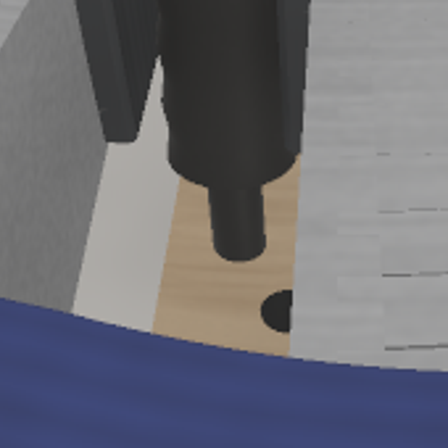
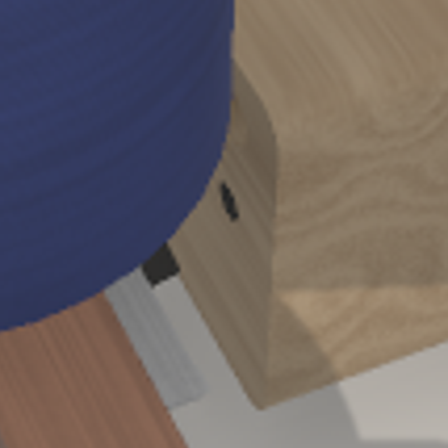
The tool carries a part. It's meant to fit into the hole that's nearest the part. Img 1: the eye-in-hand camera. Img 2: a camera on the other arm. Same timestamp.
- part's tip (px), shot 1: x=239, y=246
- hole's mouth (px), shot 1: x=288, y=311
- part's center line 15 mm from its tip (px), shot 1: x=229, y=112
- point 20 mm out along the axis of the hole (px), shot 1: x=278, y=189
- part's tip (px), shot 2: x=172, y=255
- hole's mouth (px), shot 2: x=228, y=201
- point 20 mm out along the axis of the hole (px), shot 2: x=75, y=254
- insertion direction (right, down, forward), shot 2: [0.93, -0.30, 0.22]
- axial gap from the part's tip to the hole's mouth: 0.0091 m
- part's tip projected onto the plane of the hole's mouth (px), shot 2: x=242, y=231
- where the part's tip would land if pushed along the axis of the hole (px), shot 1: x=246, y=297
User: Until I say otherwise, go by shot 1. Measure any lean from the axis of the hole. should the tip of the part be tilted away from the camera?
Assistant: yes
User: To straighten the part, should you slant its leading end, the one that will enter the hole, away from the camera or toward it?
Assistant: away
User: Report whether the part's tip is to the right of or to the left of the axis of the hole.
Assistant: left
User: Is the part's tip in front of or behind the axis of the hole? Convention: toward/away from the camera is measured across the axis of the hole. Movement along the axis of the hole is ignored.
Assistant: behind
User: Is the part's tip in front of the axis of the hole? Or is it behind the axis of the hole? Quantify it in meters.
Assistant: 0.0020 m behind
